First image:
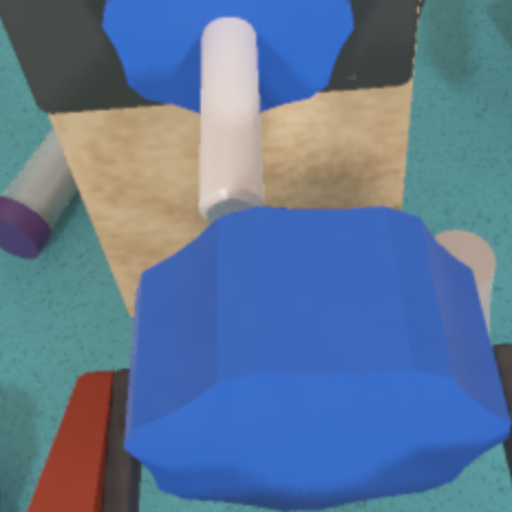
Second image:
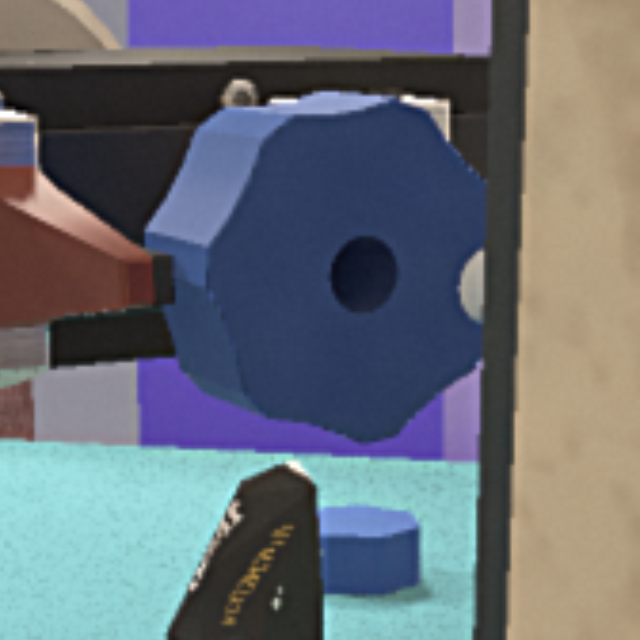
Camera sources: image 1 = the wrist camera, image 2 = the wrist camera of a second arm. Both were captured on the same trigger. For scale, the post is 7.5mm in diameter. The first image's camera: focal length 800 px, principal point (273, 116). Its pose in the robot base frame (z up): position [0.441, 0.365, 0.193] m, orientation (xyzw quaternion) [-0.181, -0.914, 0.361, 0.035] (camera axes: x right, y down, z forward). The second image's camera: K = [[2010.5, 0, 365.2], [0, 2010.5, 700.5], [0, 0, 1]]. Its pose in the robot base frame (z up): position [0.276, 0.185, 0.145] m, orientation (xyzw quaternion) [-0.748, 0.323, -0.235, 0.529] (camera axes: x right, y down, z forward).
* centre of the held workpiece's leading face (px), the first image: (304, 297)
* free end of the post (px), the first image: (231, 213)
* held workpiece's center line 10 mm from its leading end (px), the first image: (312, 389)
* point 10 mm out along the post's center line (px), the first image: (232, 291)
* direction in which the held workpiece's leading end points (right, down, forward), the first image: [-0.05, -0.74, 0.68]
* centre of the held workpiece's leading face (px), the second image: (364, 274)
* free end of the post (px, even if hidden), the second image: (487, 284)
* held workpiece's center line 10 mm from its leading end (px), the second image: (318, 263)
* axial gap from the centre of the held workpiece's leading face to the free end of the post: 11 mm
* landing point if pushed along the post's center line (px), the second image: (421, 288)
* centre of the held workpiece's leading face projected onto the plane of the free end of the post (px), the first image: (297, 208)
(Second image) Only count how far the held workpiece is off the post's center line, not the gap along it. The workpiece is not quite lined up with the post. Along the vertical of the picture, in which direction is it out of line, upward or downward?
Downward
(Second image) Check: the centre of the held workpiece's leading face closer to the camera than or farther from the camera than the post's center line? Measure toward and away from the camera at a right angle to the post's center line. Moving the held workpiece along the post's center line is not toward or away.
closer
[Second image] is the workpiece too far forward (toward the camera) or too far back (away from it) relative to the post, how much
too far forward, 7 mm
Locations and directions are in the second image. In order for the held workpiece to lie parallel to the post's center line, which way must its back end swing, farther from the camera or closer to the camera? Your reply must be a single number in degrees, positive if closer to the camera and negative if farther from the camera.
0
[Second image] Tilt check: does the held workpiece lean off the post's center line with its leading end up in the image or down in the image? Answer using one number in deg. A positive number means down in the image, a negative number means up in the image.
0
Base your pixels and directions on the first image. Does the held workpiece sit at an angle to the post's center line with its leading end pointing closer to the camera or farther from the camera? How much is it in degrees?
0°
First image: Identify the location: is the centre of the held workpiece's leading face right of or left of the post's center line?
right
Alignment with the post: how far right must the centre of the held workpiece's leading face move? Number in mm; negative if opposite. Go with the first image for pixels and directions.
-8
